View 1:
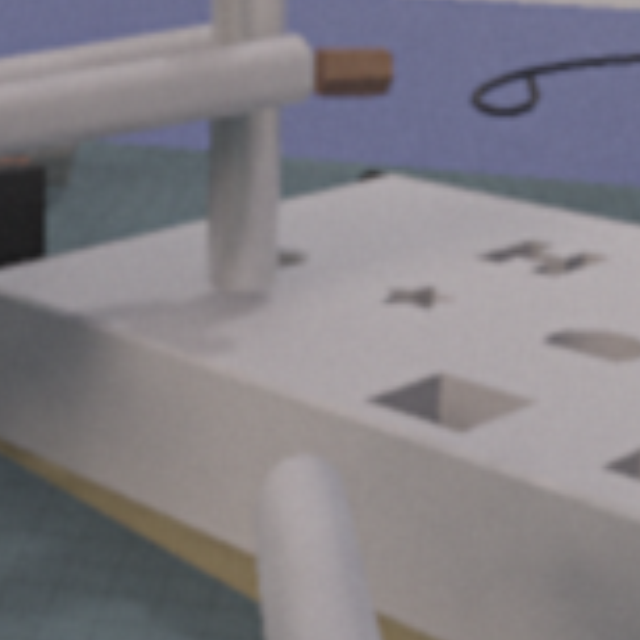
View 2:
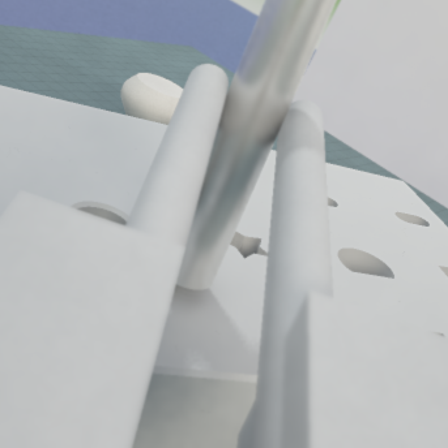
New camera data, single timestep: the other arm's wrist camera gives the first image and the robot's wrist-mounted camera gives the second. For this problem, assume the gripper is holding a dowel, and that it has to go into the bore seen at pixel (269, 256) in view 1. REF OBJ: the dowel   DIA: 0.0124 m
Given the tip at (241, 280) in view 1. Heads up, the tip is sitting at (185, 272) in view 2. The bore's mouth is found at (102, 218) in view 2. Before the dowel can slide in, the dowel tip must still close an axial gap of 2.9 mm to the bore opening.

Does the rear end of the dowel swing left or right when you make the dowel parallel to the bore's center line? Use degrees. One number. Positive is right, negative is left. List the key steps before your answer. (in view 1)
Tip at (241, 280)
30 mm back along its center line: (246, 111)
If it were straight, that would be at (243, 110)
The difference has a component of 2.6 px right
At about 5.91 px/mm, that's 2.6 / 5.91 = 0.4 mm
Its rear end leans asin(0.4 / 30) = 1° that way, so its tip points left
=> -1

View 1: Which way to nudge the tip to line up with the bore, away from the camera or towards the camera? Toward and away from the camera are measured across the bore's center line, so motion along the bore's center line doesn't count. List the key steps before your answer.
View 1: tip at (241, 280), bore at (269, 256)
View 2: tip at (185, 272), bore at (102, 218)
Let g be the gap along the axis, d the offset away from view 1's camera, and s the offset to the right in view 1
s ≈ -5.2 mm
In view 1 it looks -4.3 mm out along the axis: 0.96 g + 0.27 d = -4.3
In view 2 it looks 20.1 mm across the axis (right is positive): -0.87 d + 0.49 s = 20.1
Solving: g = 2.8 mm, d = -26.0 mm
=> Away
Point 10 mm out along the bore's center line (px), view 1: (271, 205)
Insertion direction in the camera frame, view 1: [0.02, 0.91, 0.40]
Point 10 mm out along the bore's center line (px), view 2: (115, 181)
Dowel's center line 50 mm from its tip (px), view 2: (275, 59)
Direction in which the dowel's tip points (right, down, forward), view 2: [-0.38, 0.88, 0.29]
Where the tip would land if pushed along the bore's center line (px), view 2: (181, 283)
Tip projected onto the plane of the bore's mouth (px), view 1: (241, 296)

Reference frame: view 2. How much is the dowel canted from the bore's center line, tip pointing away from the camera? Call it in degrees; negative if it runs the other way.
0
